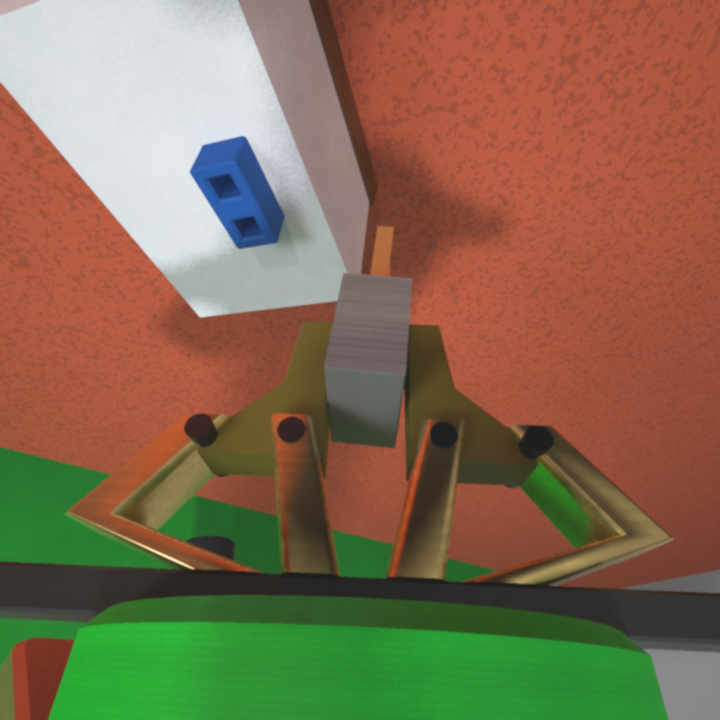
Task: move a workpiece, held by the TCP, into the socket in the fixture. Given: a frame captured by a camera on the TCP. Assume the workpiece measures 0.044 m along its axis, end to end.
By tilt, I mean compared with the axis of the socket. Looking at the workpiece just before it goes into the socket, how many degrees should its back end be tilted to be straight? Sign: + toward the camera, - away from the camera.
-3°
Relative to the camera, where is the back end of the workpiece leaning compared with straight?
Toward the camera
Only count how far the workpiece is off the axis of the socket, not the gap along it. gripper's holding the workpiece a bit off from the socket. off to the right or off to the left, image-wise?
to the right
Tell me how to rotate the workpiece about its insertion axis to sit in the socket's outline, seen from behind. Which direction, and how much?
Counterclockwise, 15 degrees
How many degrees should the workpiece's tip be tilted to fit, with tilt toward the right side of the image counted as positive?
-3°
